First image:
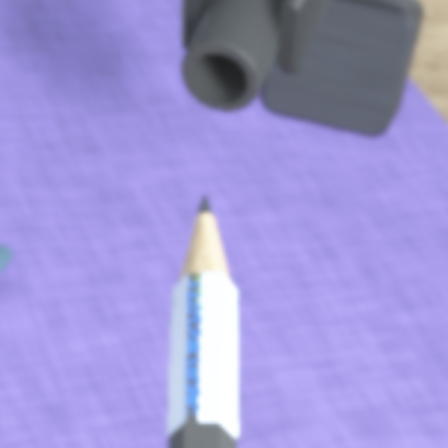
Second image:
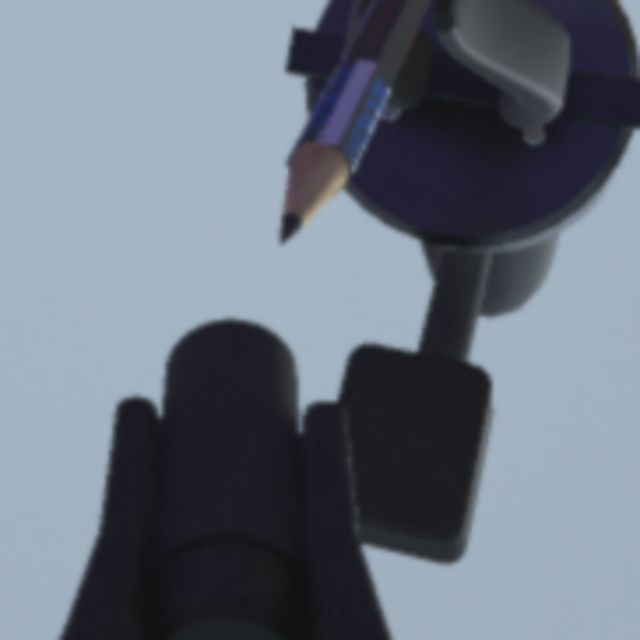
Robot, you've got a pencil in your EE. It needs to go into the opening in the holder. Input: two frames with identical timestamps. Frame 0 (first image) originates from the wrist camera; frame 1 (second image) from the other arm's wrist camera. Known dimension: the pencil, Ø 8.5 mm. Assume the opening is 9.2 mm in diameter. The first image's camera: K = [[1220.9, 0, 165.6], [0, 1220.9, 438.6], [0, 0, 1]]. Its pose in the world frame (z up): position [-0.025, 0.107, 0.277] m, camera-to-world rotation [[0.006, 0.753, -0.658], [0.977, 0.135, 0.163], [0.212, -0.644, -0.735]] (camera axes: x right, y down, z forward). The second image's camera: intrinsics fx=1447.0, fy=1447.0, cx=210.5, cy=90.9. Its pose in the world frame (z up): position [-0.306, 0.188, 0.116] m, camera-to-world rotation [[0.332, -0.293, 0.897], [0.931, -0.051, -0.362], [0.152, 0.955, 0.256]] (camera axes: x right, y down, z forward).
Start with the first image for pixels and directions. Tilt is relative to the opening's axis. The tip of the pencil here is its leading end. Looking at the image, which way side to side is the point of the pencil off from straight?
Left

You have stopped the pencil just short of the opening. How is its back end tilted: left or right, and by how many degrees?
Right, 17°
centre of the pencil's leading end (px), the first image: (205, 197)
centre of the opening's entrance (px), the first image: (219, 79)
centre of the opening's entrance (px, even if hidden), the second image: (231, 373)
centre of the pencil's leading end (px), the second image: (282, 241)
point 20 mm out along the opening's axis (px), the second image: (233, 267)
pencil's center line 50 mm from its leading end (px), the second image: (375, 52)
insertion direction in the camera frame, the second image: [-0.02, 0.39, -0.92]
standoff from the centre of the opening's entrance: 25.5 mm
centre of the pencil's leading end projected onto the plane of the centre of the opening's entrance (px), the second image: (288, 371)
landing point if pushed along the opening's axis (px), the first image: (253, 88)

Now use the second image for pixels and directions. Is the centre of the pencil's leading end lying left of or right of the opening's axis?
right

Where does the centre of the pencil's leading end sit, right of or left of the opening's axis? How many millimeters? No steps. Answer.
right, 5.5 mm
